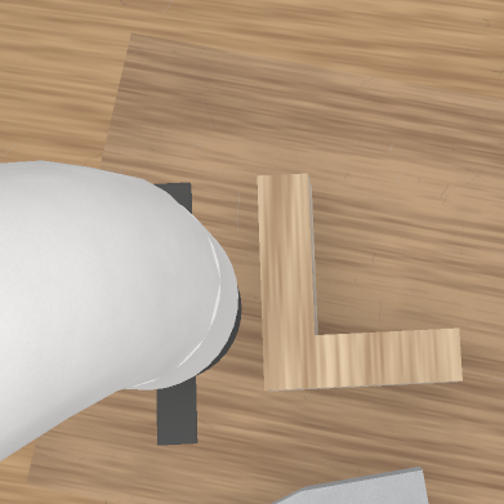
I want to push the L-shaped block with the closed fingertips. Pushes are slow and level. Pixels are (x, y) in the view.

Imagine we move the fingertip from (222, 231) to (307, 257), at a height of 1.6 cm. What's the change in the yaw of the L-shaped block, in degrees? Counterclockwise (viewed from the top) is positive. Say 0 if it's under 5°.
-11
